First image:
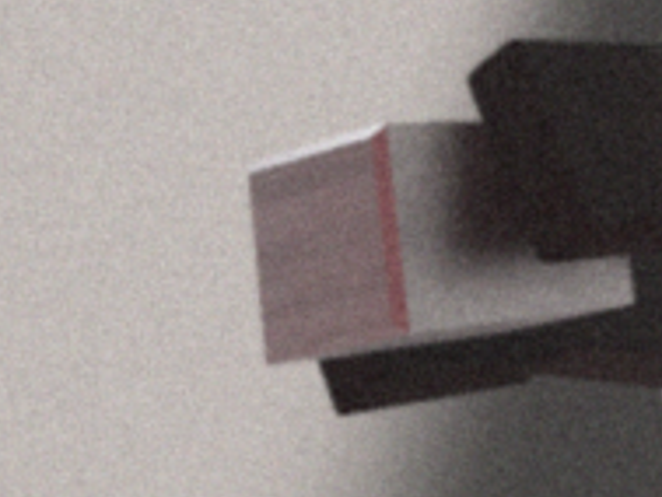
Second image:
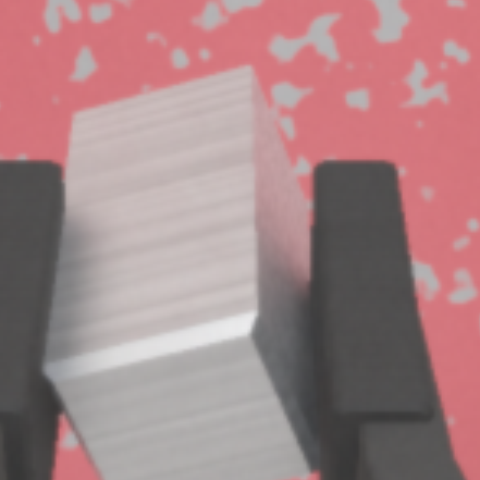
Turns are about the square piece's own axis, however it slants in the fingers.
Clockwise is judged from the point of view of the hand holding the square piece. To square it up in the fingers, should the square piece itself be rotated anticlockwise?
no
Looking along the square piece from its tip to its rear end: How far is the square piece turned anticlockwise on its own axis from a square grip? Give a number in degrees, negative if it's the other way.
-18.5
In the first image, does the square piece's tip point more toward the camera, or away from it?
toward
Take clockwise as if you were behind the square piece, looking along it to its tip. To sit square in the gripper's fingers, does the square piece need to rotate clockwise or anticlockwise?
clockwise
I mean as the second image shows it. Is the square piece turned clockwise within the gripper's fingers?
no
